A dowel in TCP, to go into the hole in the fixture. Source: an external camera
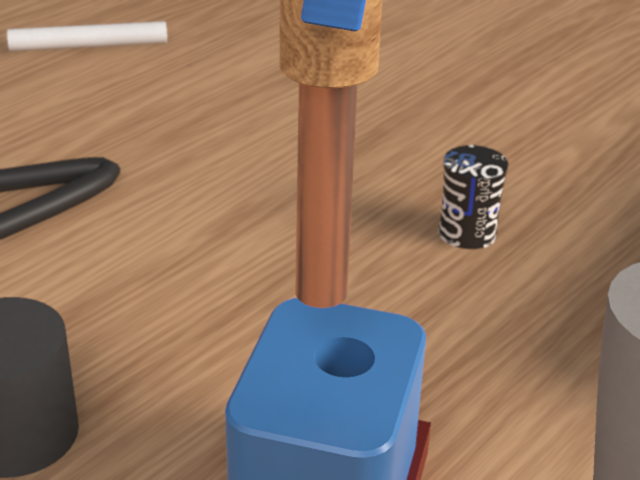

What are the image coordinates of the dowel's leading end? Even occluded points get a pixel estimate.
[321, 292]
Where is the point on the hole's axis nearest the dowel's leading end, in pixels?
[347, 293]
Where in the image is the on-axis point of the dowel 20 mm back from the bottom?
[324, 193]
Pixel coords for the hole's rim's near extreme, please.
[344, 377]
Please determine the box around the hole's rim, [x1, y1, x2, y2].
[314, 337, 374, 377]
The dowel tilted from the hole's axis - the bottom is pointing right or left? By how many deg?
0 deg
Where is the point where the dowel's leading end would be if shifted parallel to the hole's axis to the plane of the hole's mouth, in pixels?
[319, 355]
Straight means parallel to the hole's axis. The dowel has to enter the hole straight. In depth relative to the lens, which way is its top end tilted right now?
Away from the lens
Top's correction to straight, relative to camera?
2° toward the camera.
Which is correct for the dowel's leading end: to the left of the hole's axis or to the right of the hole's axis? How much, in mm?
4.5 mm left
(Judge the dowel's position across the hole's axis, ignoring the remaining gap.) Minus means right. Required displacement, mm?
-4.5 mm
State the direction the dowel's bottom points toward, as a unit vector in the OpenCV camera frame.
[-0.03, 0.84, 0.54]
